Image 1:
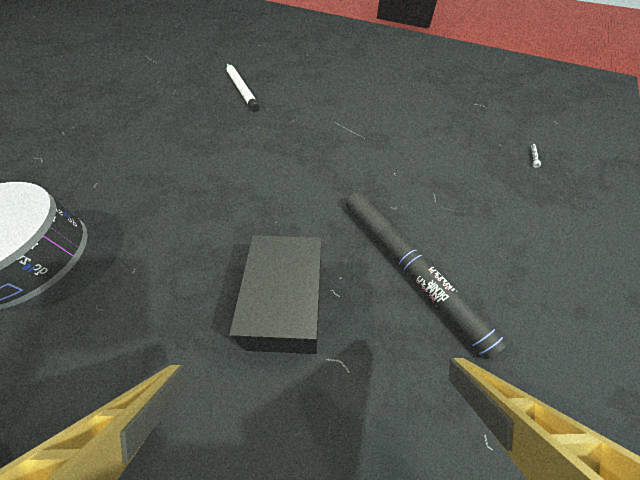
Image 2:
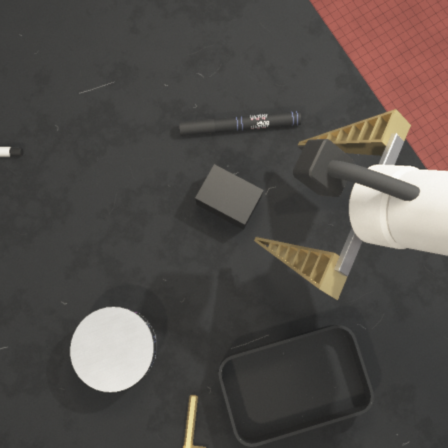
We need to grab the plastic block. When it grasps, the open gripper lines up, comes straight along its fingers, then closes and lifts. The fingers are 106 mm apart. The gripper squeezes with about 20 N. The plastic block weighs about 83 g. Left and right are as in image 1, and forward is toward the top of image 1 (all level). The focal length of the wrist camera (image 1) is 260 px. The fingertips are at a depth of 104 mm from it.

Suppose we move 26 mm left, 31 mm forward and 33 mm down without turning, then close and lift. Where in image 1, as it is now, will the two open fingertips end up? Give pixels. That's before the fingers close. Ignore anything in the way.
(179, 323) and (364, 318)

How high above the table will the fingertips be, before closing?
18 mm

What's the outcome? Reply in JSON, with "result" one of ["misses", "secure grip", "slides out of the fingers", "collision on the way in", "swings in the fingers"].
{"result": "secure grip"}
